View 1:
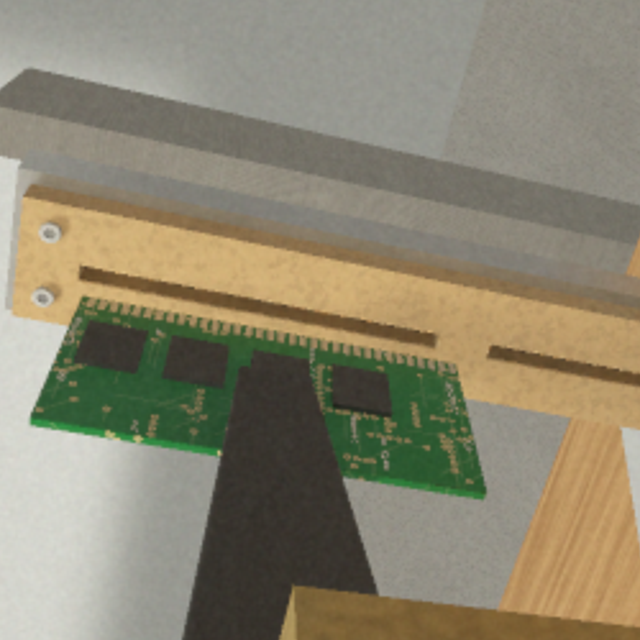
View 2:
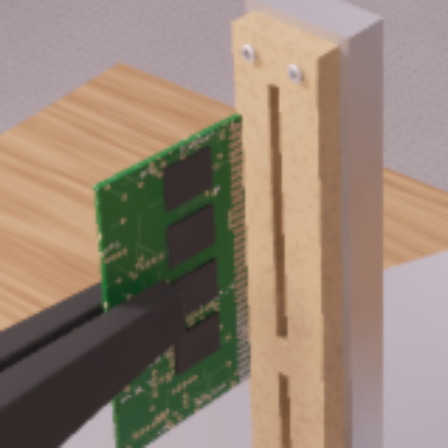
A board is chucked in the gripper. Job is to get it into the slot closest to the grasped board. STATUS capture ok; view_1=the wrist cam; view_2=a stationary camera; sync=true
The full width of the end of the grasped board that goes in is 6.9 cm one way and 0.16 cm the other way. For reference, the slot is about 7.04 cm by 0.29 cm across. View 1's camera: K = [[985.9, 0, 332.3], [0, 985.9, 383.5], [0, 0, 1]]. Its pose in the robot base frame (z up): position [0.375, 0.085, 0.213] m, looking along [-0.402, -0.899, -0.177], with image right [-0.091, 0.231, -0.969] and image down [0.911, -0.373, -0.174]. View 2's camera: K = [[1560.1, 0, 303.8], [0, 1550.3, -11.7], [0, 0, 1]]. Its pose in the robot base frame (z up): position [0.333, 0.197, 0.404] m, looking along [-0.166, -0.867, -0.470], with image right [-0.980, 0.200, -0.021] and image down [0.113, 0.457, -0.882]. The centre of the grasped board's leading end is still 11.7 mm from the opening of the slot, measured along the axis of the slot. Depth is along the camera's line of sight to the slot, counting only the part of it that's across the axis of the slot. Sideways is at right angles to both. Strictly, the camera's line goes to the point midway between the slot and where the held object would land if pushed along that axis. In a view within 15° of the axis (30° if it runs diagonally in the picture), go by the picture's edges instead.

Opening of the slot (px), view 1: (265, 308)
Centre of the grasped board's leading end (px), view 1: (272, 333)
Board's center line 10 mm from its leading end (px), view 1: (271, 361)
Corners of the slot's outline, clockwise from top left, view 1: (81, 266), (439, 335), (435, 347), (80, 280)
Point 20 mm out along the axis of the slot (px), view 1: (265, 358)
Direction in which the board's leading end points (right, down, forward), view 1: [-0.02, -0.53, 0.85]
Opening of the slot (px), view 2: (277, 219)
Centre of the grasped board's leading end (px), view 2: (244, 249)
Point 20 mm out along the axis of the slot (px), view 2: (215, 261)
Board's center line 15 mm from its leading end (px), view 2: (194, 279)
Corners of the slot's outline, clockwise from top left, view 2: (267, 84), (277, 88), (286, 342), (277, 336)
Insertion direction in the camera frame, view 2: [0.66, -0.36, 0.65]
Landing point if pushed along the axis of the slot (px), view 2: (280, 224)
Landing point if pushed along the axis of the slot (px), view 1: (272, 305)
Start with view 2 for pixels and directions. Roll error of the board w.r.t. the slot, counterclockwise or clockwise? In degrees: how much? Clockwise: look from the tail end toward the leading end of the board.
Counterclockwise, 2°
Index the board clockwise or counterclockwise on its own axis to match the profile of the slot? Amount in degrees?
Clockwise, 2°
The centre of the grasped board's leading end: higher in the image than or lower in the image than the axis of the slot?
Lower
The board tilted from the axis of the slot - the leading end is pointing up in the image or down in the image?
Down
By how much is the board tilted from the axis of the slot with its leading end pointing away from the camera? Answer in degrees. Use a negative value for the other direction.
0
